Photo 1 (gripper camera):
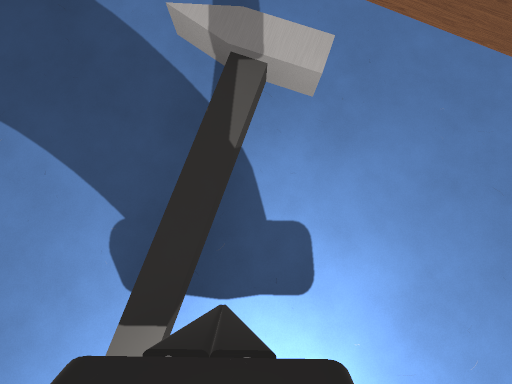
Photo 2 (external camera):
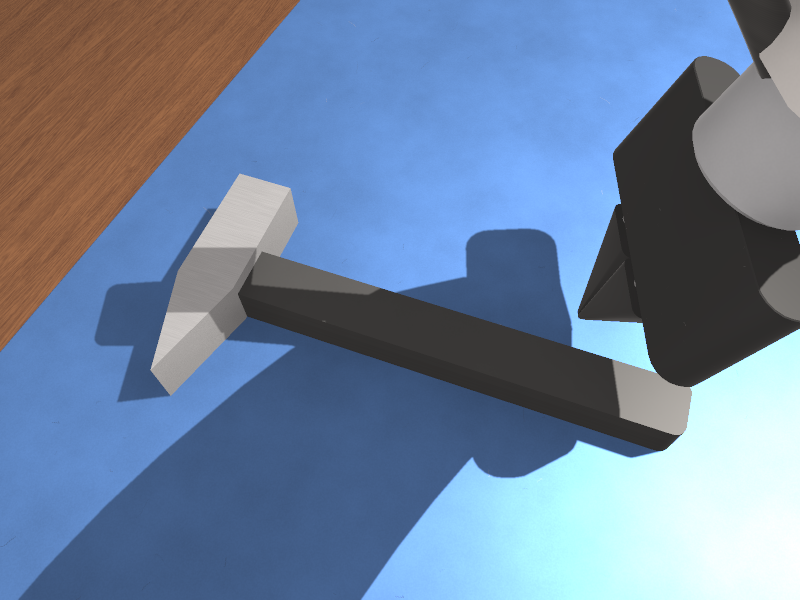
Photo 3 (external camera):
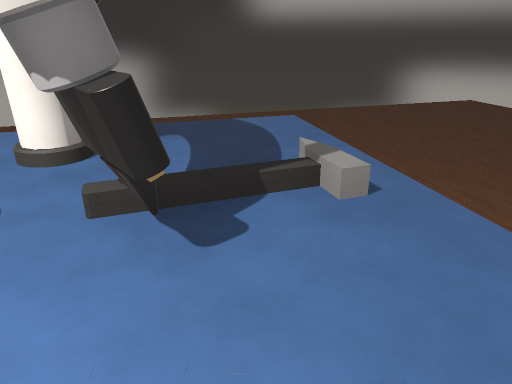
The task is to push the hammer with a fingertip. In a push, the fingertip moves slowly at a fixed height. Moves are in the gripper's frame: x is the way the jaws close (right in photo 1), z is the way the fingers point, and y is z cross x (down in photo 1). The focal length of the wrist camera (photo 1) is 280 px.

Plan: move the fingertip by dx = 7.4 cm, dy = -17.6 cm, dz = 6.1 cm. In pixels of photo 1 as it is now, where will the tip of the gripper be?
(328, 50)

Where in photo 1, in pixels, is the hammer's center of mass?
(254, 64)

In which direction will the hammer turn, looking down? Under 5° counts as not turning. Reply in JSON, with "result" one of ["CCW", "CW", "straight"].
{"result": "CCW"}
